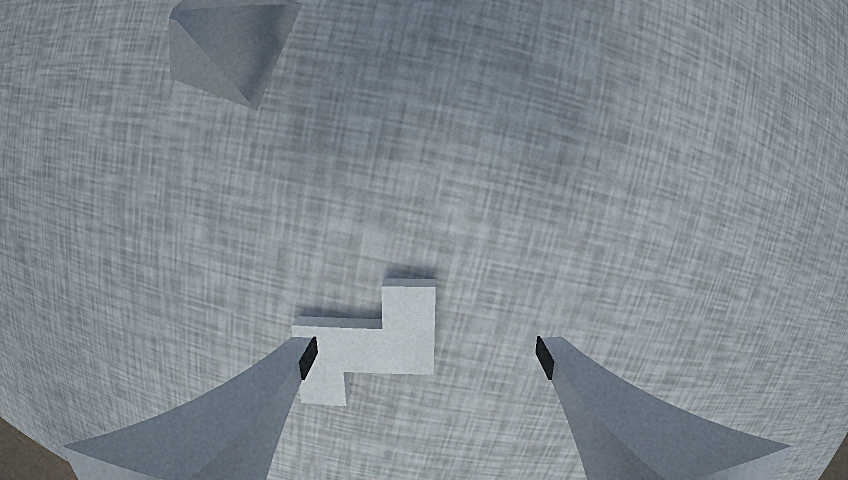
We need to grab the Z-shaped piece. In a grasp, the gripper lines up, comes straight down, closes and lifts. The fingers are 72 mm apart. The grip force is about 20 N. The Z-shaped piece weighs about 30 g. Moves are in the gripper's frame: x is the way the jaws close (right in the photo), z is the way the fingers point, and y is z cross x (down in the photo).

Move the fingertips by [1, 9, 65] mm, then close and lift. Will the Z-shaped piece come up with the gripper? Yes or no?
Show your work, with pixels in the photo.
Open fingertips: [352, 300] and [502, 300]
Their height above the table: 9 mm
Way in: clear.
The fingers overlap it by 3 mm from their tips.
Width at the pads: 25 mm
Once gripped, the pads press on it about 5° from head-on.
Weight: about 30 g
Center of mass: [363, 345], 36 mm horizontally from the middle of where it's gripped
The pads can hold that.
Answer: Yes

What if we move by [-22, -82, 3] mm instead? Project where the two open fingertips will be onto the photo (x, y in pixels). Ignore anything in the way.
[239, 93] and [474, 83]
